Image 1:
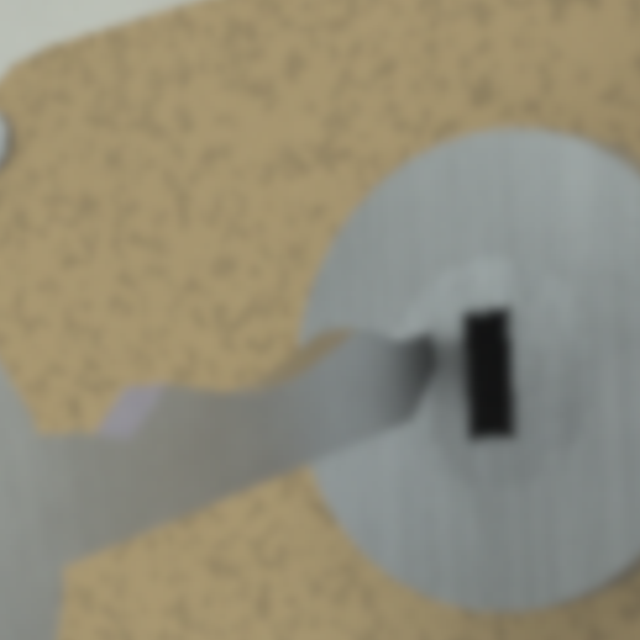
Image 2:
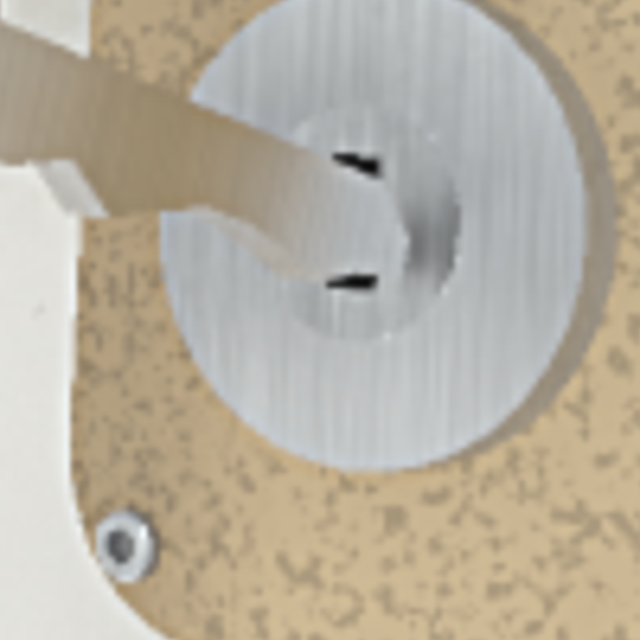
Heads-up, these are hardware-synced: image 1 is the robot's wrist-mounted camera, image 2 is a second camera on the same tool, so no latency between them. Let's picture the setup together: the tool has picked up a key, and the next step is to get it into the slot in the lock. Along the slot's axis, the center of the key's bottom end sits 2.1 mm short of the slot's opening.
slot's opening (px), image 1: [489, 374]
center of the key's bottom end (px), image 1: [413, 349]
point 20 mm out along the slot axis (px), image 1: [259, 383]
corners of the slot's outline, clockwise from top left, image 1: [461, 311], [511, 304], [518, 437], [468, 441]
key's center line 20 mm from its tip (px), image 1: [189, 436]
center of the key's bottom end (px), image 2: [382, 257]
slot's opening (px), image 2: [353, 222]
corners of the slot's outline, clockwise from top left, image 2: [332, 154], [382, 156], [376, 292], [325, 287]
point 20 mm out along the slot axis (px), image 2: [106, 209]
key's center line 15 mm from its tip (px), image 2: [203, 188]
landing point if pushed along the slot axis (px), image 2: [406, 258]
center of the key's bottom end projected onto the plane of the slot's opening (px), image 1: [436, 349]
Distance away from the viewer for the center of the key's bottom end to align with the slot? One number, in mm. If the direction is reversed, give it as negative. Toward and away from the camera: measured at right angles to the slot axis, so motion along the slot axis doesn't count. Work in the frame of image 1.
-3.4
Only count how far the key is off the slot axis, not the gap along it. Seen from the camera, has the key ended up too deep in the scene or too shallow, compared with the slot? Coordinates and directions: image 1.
Too deep
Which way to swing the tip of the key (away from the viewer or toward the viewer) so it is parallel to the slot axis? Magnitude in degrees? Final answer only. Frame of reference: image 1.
1° toward
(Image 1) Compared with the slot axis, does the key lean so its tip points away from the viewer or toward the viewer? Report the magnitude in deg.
1° away
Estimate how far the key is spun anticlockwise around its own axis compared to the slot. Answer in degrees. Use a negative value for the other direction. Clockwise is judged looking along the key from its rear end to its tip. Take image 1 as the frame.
-1
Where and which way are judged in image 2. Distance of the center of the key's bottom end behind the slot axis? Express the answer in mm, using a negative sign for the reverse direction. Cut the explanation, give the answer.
-3.3
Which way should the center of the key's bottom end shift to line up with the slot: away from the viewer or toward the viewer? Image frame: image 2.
away
